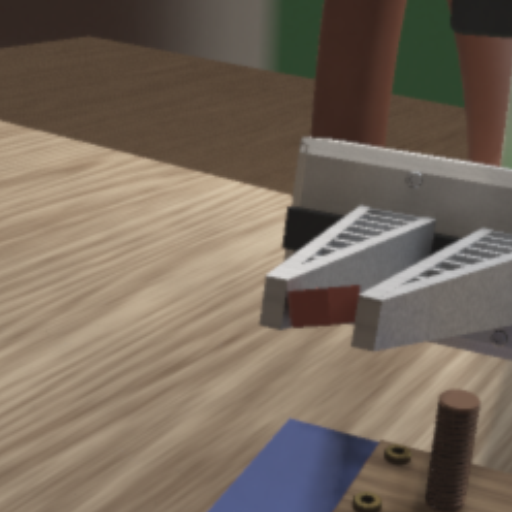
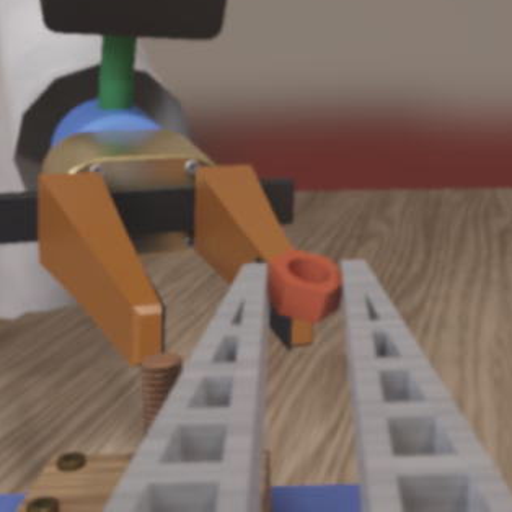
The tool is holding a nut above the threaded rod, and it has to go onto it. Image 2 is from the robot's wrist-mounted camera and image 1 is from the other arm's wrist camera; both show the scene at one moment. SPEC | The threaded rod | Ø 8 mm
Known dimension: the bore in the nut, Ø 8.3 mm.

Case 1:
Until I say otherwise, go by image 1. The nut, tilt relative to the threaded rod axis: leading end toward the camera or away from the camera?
Toward
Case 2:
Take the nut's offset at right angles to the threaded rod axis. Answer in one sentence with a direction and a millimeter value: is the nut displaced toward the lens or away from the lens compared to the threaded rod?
It is displaced 5 mm away from the lens.
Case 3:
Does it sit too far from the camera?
Yes.
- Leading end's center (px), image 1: (326, 324)
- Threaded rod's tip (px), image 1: (459, 398)
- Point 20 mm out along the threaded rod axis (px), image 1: (474, 299)
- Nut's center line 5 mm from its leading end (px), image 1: (323, 297)
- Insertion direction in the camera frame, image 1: [-0.07, 0.89, 0.46]
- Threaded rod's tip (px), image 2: (161, 358)
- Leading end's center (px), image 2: (300, 301)
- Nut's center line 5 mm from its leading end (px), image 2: (306, 278)
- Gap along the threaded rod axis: 10 mm
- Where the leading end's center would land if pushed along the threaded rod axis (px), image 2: (302, 351)
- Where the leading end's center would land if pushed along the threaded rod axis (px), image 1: (323, 370)
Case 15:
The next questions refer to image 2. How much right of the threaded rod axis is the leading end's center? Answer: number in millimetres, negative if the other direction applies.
26
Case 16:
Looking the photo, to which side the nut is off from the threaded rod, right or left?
Right
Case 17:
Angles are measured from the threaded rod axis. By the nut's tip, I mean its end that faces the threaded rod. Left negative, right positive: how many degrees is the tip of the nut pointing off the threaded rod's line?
-14°
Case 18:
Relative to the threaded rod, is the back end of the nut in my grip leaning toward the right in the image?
Yes
